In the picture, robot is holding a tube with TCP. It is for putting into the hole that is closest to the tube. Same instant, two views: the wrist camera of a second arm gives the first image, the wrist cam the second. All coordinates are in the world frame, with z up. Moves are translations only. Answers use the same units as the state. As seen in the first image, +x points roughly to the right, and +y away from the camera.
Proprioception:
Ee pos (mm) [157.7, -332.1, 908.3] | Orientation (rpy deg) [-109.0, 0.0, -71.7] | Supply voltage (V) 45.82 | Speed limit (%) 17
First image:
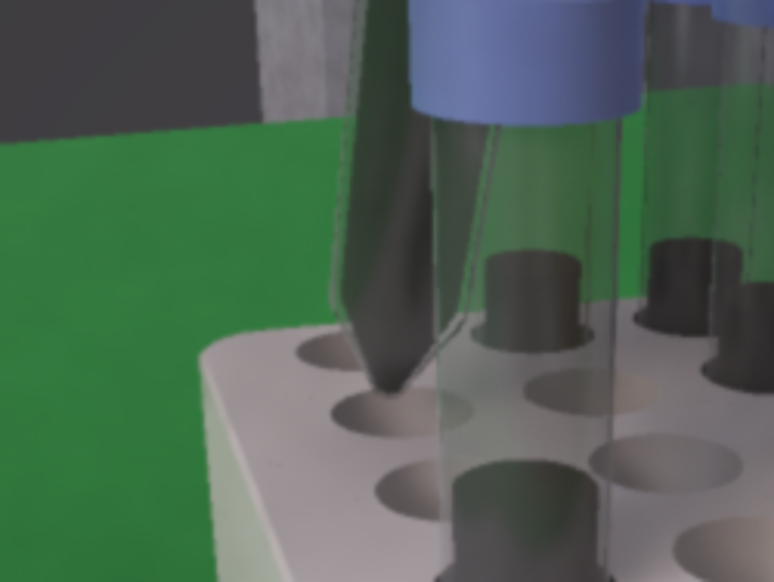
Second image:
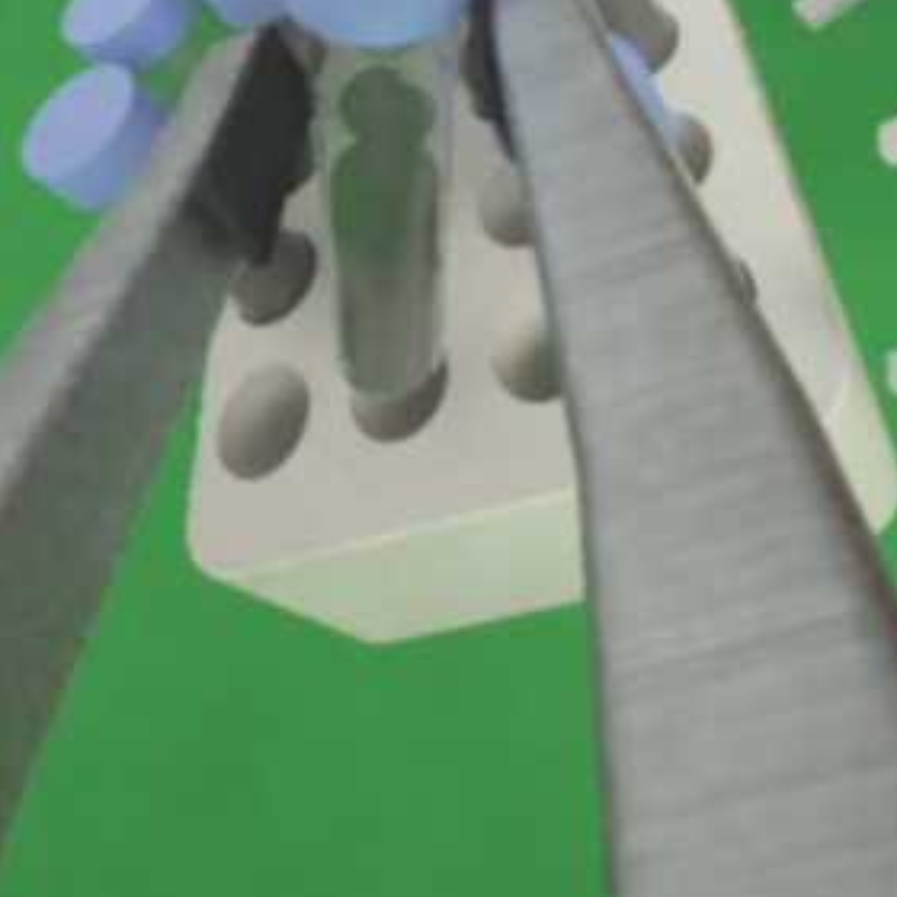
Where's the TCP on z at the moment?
908.3
